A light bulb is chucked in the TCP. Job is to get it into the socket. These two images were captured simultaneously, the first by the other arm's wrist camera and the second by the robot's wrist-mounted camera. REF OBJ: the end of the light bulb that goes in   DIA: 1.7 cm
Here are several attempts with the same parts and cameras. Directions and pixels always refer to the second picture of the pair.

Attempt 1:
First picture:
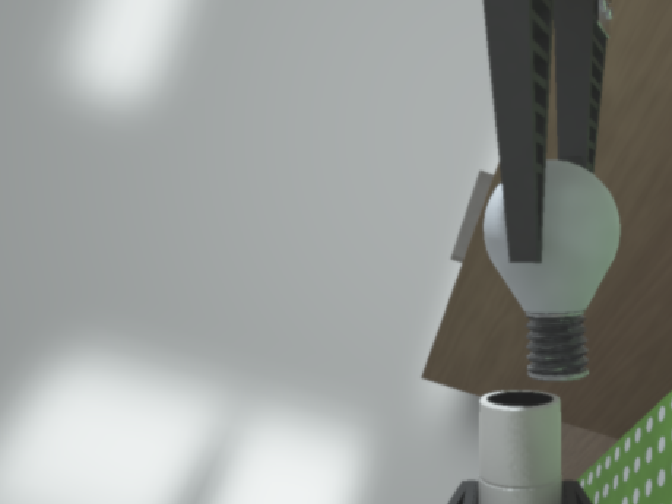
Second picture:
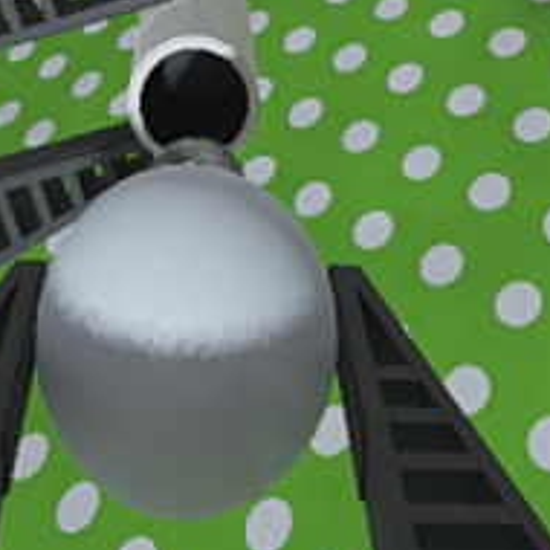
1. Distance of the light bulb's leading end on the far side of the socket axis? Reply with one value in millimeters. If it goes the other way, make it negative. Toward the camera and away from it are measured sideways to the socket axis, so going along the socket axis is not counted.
10.8
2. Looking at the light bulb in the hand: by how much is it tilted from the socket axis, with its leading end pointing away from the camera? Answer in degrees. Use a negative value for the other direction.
2

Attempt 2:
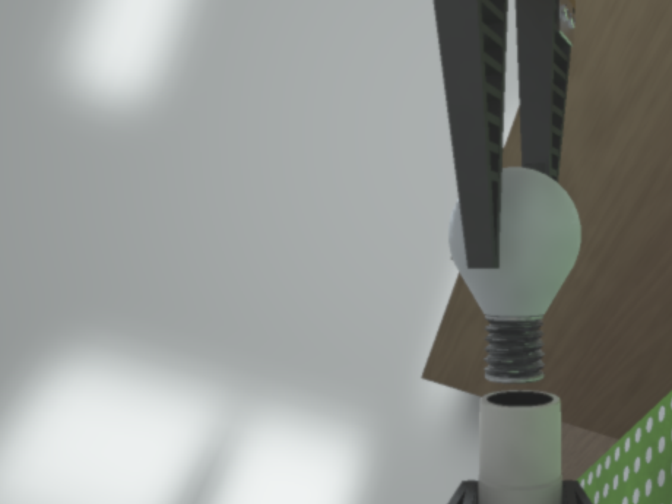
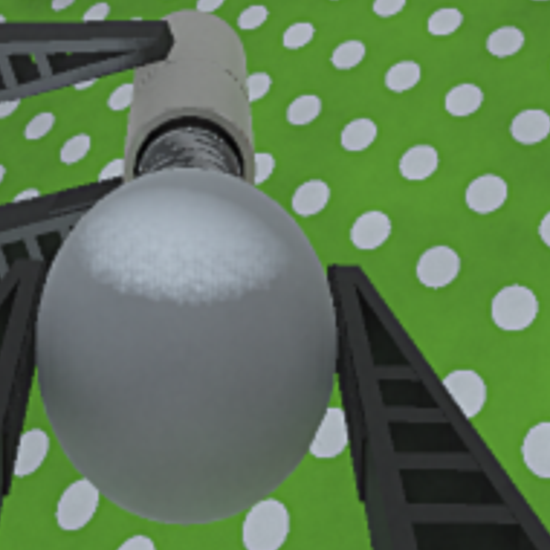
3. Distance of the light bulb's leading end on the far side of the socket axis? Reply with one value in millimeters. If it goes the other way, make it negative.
-1.7
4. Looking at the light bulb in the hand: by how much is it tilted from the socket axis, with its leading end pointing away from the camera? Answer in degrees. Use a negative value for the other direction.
0

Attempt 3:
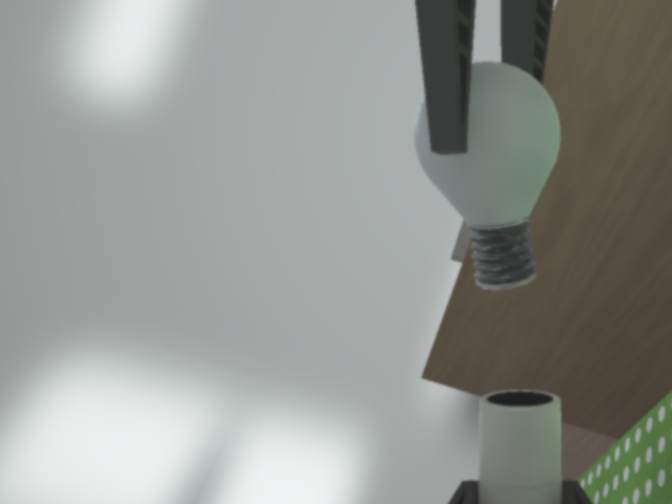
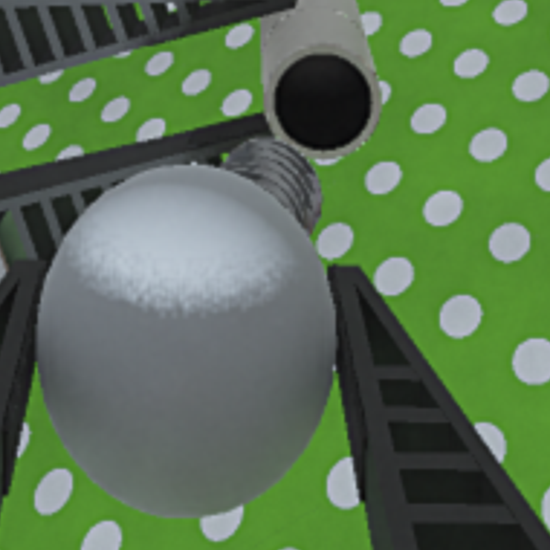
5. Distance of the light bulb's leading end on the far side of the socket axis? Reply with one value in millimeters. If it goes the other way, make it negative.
-1.3
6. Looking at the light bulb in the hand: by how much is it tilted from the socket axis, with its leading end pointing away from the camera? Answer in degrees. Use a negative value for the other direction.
3

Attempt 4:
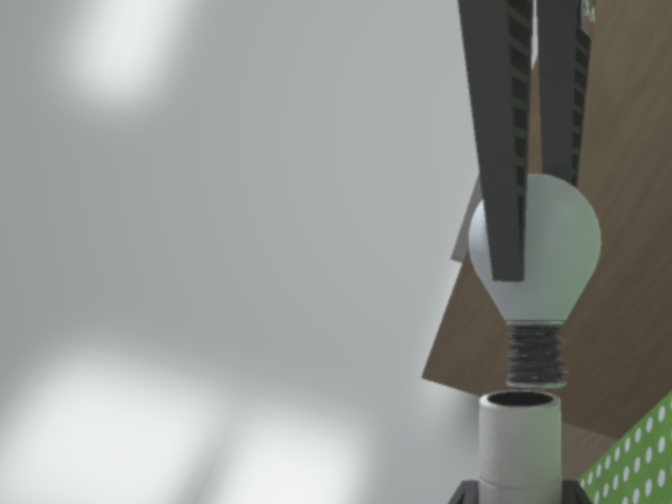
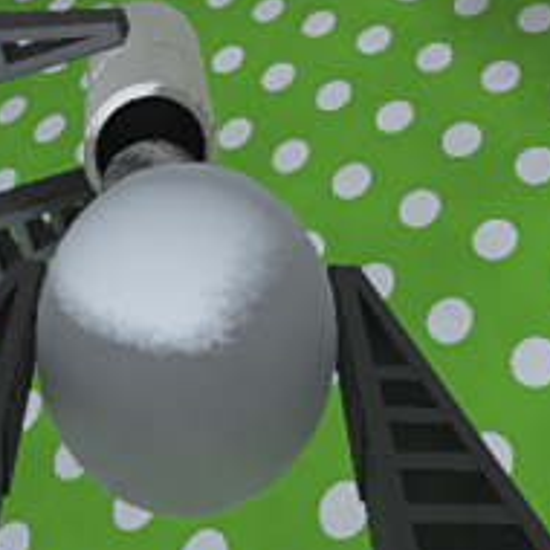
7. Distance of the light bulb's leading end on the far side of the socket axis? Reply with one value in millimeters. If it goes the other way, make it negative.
4.7
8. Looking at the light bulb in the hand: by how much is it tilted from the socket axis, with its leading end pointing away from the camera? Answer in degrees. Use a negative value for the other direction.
2

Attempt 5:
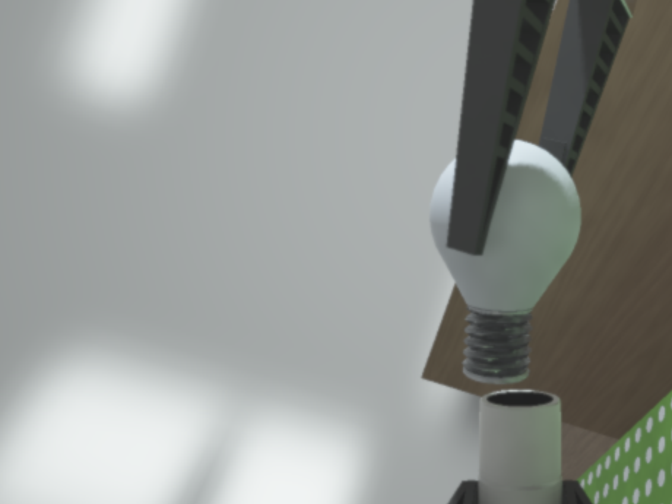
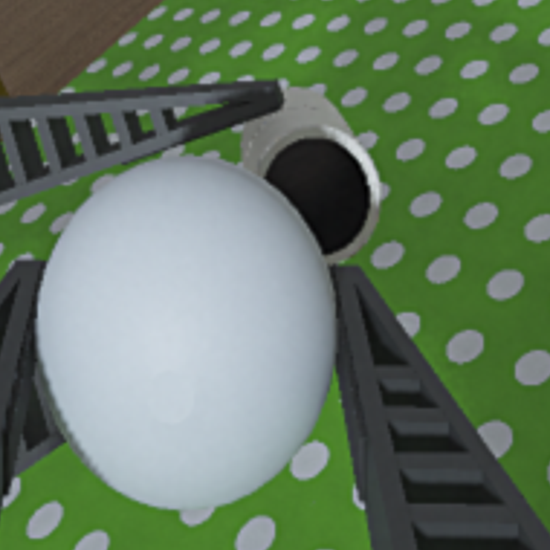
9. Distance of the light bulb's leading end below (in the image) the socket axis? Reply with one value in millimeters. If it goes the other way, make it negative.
0.0
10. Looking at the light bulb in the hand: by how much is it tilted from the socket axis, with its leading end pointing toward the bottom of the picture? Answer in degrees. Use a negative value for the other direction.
-6

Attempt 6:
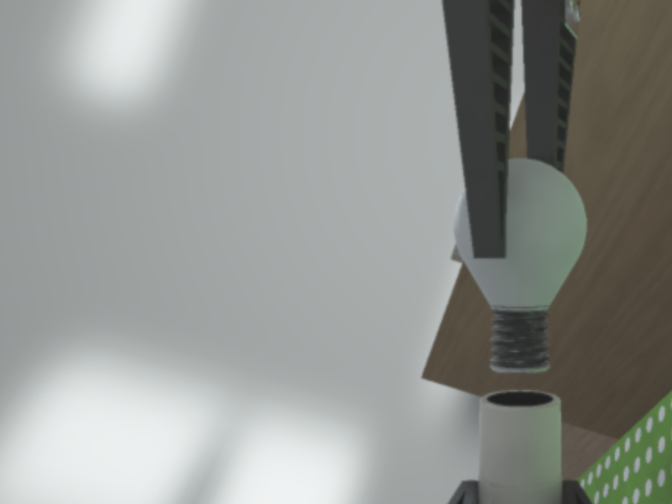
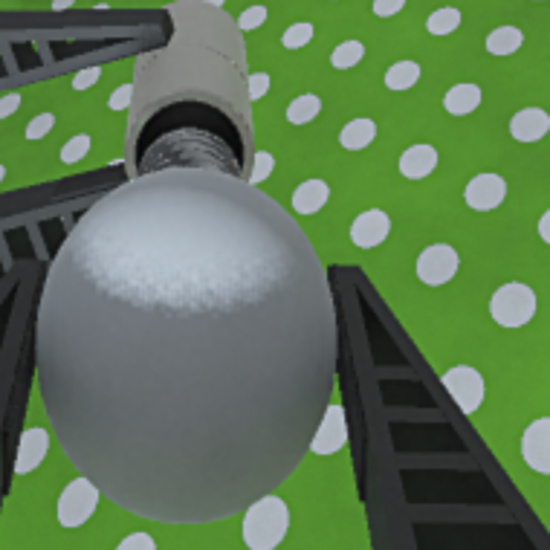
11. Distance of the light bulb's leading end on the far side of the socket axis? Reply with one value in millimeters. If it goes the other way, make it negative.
0.0
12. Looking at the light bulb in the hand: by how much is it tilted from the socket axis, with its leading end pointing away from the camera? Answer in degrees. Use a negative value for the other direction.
0
